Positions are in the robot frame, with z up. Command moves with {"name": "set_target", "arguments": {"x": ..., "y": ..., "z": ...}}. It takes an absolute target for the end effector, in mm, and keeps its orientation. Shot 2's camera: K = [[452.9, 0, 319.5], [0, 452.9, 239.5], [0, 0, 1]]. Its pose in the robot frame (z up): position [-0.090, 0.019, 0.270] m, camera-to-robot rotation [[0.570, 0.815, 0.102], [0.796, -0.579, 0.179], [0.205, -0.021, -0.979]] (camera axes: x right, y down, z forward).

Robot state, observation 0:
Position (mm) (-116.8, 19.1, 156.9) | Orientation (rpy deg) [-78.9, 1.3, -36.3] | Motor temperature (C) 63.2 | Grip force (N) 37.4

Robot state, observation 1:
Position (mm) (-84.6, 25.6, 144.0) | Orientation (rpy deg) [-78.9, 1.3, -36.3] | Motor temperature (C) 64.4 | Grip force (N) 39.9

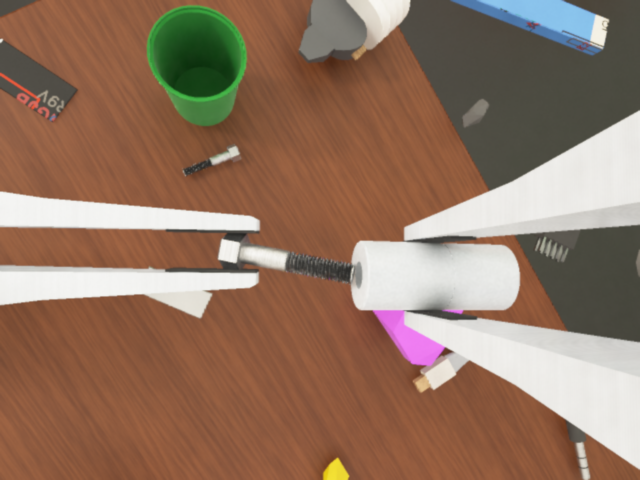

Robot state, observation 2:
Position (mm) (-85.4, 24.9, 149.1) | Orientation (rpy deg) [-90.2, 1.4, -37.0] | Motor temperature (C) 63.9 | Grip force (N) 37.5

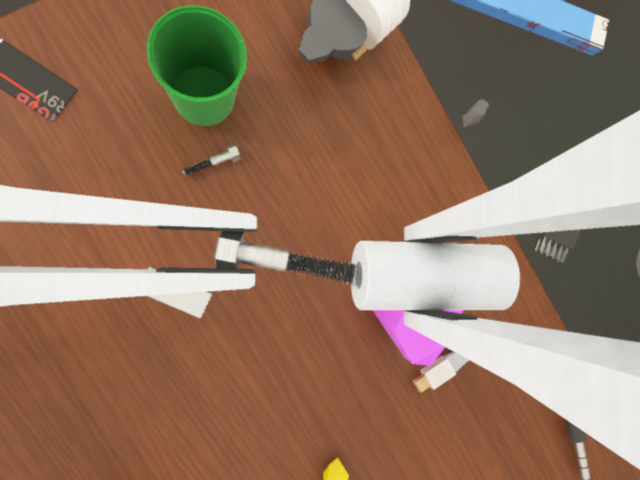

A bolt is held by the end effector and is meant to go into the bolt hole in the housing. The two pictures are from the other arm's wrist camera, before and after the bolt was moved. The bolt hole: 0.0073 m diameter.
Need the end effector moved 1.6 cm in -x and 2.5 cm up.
{"name": "set_target", "arguments": {"x": -101.4, "y": 24.9, "z": 174.1}}

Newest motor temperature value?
63.9 C

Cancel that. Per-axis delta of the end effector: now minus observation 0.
(31.4, 5.8, -7.8)
